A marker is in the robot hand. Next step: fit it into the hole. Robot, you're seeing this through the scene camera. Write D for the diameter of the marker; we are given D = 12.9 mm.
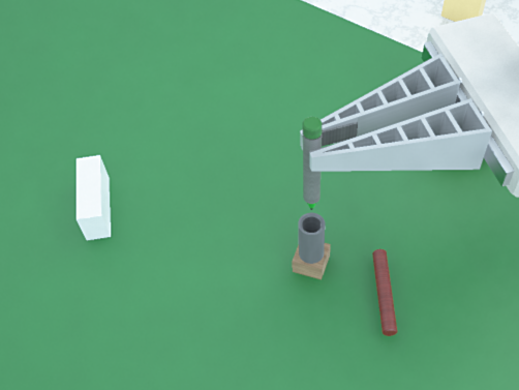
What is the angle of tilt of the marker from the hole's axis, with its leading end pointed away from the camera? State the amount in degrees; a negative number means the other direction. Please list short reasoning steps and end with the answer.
Leading end at (311, 209)
50 mm back along its center line: (311, 168)
If it were straight, that would be at (311, 168)
The difference has a component of 0.0 px toward the camera
At about 1.1 px/mm, that's 0.0 / 1.1 = 0.0 mm
Its tail end leans asin(0.0 / 50) = 0° that way
Final answer: 0

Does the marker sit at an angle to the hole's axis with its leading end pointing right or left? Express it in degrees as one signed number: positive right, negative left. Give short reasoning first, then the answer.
Leading end at (311, 209)
50 mm back along its center line: (311, 168)
If it were straight, that would be at (311, 168)
The difference has a component of 0.0 px right
At about 1.41 px/mm, that's 0.0 / 1.41 = 0.0 mm
Its tail end leans asin(0.0 / 50) = 0° that way
Final answer: 0

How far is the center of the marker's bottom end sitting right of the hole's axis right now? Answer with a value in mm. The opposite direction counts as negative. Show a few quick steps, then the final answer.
Leading end at (311, 209), hole at (311, 223)
Gap along the axis ≈ 18.8 mm
Pushed straight in, it lands at (311, 223)
Its miss has a component of 0.1 px left
Scale that way ≈ 1.26 px/mm
Offset = 0.1 / 1.26 = 0.1 mm
Final answer: -0.1
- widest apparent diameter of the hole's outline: 19 px
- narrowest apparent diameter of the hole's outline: 16 px
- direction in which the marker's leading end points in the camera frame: [0.02, 0.55, 0.84]
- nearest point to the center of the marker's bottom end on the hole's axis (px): (311, 209)
